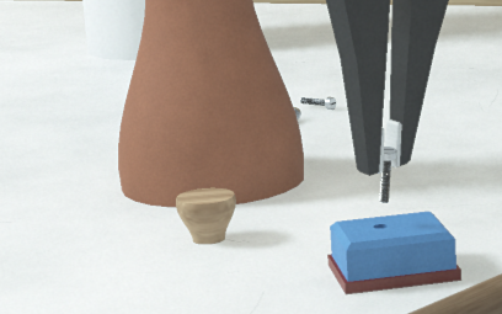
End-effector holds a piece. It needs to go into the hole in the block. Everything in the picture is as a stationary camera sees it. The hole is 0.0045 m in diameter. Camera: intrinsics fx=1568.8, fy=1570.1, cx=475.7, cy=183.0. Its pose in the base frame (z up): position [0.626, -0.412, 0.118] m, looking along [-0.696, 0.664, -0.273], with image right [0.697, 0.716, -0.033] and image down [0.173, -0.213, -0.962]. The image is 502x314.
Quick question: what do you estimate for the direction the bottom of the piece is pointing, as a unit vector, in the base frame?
[-0.18, 0.02, -0.98]
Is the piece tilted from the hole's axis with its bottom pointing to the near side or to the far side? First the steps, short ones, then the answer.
Bottom at (384, 201)
10 mm back along its center line: (386, 171)
If it were straight, that would be at (382, 169)
The difference has a component of 1.3 px to the near side
At about 0.87 px/mm, that's 1.3 / 0.87 = 1.5 mm
Its top leans asin(1.5 / 10) = 9° that way, so its bottom points to the far side
So: Far side
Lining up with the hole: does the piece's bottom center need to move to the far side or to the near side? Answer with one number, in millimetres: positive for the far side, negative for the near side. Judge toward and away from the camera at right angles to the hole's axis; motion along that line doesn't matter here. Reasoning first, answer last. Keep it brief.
Bottom at (384, 201), hole at (380, 226)
Gap along the axis ≈ 8.0 mm
Pushed straight in, it lands at (385, 226)
Its miss has a component of 0.3 px to the near side
Scale that way ≈ 0.97 px/mm
Offset = 0.3 / 0.97 = 0.3 mm
So: +0.3
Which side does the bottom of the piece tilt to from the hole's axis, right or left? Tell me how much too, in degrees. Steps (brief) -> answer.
Bottom at (384, 201)
10 mm back along its center line: (386, 171)
If it were straight, that would be at (382, 169)
The difference has a component of 3.3 px right
At about 3.32 px/mm, that's 3.3 / 3.32 = 1.0 mm
Its top leans asin(1.0 / 10) = 6° that way, so its bottom points left
So: 6° left
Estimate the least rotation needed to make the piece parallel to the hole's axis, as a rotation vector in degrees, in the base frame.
[-1, -10, 0]
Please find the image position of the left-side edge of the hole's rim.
(373, 226)
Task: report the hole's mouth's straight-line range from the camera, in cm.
48.1 cm
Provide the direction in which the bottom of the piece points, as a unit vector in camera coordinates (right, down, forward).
[-0.08, 0.91, 0.40]
